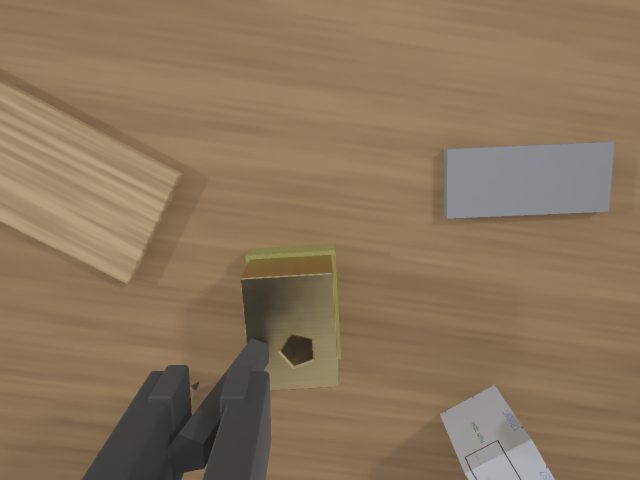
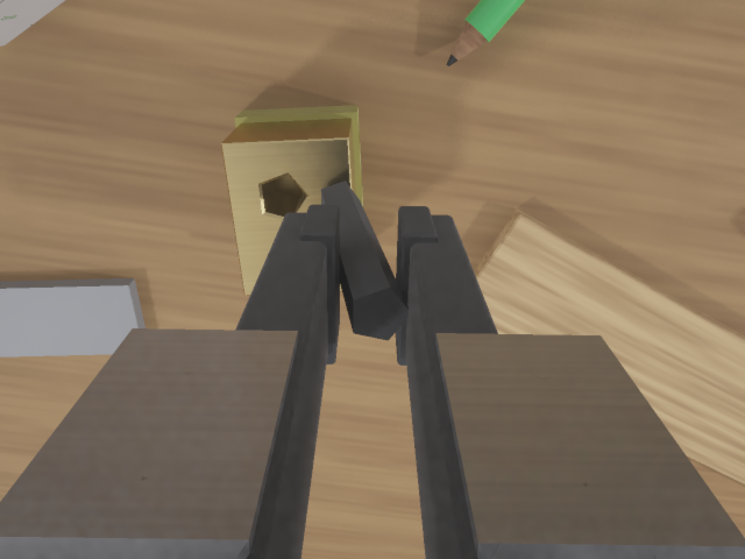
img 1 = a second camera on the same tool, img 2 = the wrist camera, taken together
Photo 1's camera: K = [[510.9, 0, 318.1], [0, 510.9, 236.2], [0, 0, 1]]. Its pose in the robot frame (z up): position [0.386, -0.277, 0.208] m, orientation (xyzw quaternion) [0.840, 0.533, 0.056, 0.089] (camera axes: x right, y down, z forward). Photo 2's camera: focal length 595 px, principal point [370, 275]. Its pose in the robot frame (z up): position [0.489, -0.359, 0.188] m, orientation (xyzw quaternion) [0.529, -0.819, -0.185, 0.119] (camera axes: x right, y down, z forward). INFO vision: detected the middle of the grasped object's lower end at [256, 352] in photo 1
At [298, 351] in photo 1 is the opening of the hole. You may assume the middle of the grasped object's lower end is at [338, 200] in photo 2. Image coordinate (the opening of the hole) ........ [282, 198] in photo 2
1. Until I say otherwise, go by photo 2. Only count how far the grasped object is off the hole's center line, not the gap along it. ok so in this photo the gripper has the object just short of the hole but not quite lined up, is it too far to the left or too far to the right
too far to the right
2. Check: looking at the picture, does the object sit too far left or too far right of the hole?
Too far right
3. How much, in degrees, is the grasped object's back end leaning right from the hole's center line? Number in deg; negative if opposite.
9
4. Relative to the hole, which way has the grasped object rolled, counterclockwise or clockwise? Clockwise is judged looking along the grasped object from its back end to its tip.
clockwise
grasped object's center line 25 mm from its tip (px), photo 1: [233, 385]
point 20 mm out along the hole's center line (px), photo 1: [295, 378]
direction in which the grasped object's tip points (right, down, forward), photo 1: [0.17, -0.19, 0.97]
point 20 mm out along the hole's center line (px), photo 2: [270, 225]
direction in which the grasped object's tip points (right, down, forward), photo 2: [-0.16, -0.44, 0.88]
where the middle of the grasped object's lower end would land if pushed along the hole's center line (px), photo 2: [338, 199]
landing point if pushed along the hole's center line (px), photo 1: [256, 351]
